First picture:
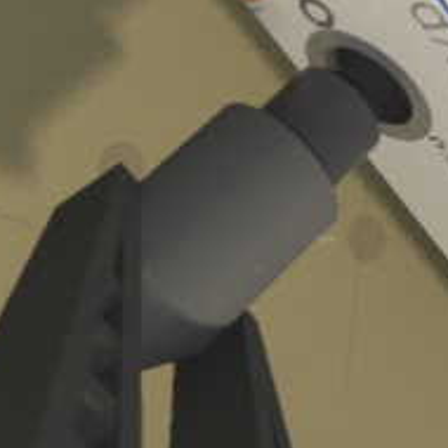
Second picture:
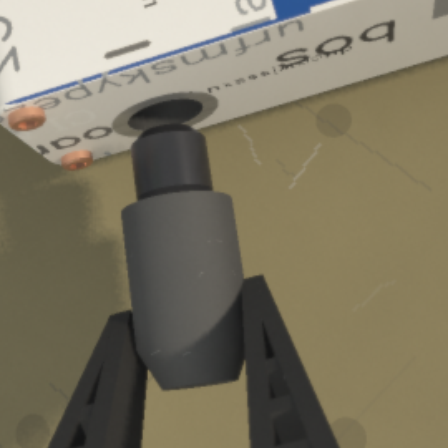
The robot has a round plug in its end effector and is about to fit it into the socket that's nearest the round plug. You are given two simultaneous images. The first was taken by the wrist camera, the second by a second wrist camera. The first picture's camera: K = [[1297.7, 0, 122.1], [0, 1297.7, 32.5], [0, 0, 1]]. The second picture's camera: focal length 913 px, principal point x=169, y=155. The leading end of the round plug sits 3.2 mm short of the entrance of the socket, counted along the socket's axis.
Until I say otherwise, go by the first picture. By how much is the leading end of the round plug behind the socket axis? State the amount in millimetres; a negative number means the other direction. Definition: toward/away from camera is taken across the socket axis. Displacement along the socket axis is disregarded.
0.2

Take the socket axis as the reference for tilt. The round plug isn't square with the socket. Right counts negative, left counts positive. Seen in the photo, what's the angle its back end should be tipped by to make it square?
-5°

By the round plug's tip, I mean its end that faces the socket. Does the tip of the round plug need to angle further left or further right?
Further left

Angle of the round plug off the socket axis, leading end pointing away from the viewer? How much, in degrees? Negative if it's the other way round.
2
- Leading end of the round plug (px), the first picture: x=348, y=99
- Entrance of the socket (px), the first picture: x=367, y=86
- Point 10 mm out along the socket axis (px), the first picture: x=322, y=138
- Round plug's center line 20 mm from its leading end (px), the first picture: x=245, y=195
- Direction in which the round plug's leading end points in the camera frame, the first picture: [0.71, -0.58, 0.39]
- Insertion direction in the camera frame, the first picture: [0.65, -0.66, 0.37]
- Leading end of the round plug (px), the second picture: x=166, y=133
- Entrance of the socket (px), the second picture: x=165, y=115
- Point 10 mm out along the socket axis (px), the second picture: x=177, y=165
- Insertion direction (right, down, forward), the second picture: [-0.22, -0.92, 0.31]
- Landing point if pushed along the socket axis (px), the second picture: x=162, y=117
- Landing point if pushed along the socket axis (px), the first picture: x=362, y=82
